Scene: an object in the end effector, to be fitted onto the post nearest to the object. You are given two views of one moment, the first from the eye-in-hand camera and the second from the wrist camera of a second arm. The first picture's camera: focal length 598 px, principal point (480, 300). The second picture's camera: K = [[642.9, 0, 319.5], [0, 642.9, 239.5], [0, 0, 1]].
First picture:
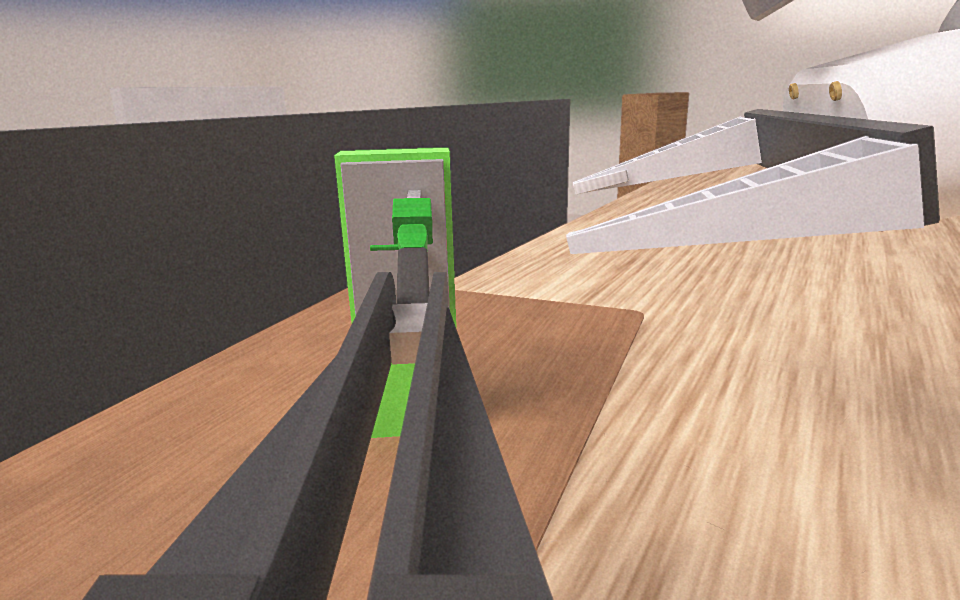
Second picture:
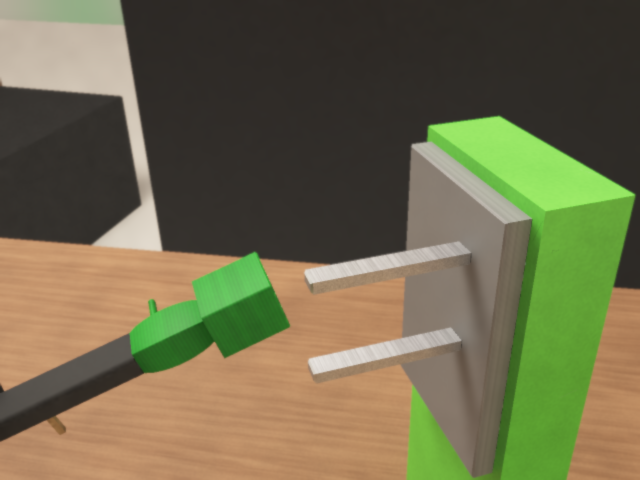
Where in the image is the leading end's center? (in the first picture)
(412, 211)

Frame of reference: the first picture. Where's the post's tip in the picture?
(413, 208)

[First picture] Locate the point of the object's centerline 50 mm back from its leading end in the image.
(413, 295)

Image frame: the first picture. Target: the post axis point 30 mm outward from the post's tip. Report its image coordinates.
(411, 225)

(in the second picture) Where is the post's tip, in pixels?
(307, 282)

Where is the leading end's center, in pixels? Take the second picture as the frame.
(273, 288)

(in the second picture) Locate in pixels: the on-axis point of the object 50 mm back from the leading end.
(26, 405)

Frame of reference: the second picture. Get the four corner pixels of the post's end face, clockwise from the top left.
(304, 273), (310, 284), (310, 292), (304, 280)

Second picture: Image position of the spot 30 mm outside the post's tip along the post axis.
(149, 312)

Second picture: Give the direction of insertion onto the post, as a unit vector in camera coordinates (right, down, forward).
[0.95, -0.17, 0.25]

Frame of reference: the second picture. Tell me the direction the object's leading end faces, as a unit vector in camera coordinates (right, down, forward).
[0.90, -0.42, 0.09]

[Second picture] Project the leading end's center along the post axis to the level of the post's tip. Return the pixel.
(307, 282)

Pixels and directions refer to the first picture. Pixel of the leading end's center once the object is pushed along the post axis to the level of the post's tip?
(413, 208)

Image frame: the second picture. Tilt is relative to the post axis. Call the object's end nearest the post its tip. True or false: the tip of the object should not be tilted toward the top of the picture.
True

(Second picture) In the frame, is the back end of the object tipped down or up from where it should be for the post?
down

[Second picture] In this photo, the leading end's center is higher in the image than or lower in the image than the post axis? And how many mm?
higher, 0.1 mm

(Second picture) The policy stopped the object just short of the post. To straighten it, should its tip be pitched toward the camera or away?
Its tip should be pitched away from the camera.

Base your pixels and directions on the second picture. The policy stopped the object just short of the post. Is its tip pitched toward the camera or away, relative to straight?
Its tip is pitched toward the camera.

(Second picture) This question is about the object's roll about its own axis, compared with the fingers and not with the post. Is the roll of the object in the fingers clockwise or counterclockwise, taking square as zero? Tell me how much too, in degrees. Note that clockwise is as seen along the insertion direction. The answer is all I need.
clockwise, 1°

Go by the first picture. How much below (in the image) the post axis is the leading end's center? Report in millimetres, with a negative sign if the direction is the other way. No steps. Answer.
-0.1
